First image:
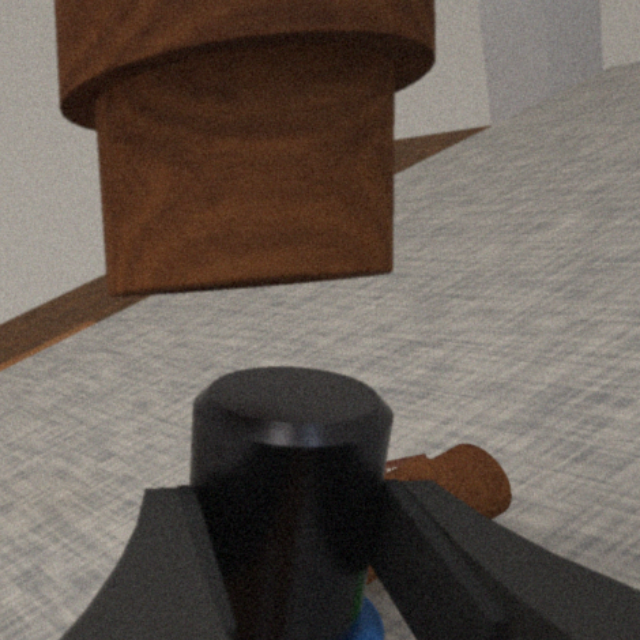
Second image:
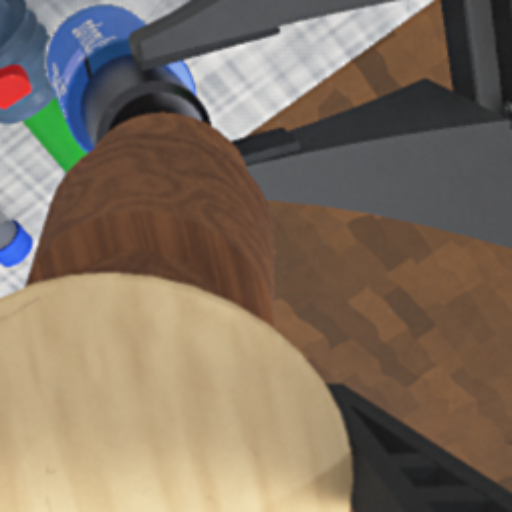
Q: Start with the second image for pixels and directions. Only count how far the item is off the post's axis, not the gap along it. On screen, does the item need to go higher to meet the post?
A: Yes
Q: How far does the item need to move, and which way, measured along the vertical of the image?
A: 6.8 mm toward the top
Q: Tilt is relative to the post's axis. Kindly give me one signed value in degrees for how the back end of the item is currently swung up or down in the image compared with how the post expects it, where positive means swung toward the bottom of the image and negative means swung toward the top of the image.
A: +7°
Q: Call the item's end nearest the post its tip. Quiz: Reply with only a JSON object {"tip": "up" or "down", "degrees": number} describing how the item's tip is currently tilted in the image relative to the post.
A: {"tip": "up", "degrees": 7}
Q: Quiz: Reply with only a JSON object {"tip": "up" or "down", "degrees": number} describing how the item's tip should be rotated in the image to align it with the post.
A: {"tip": "down", "degrees": 7}
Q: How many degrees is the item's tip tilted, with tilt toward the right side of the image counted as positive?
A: 14°
